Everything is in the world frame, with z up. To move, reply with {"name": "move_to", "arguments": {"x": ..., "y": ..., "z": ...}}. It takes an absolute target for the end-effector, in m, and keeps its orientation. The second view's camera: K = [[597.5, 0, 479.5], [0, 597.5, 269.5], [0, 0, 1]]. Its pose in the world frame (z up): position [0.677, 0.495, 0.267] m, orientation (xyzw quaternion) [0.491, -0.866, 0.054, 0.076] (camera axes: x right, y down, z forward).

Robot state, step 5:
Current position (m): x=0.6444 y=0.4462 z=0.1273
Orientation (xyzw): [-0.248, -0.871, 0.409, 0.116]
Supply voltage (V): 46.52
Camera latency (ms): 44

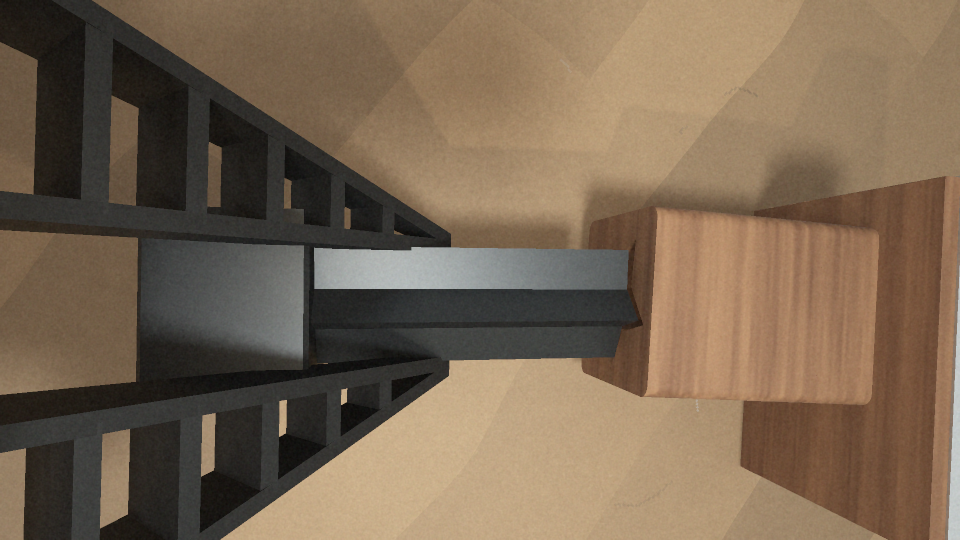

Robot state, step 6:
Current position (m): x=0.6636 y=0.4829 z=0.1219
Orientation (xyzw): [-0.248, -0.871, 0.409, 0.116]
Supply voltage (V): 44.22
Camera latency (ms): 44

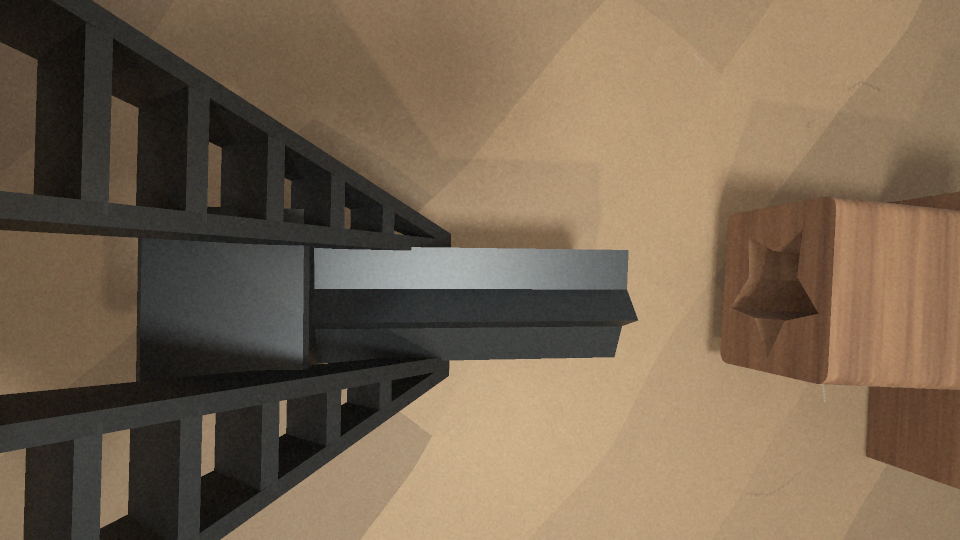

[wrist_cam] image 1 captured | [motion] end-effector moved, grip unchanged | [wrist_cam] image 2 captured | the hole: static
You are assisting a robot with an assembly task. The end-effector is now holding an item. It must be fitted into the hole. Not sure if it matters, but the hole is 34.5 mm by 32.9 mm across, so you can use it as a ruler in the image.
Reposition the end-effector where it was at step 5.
{"name": "move_to", "arguments": {"x": 0.6444, "y": 0.4462, "z": 0.1273}}
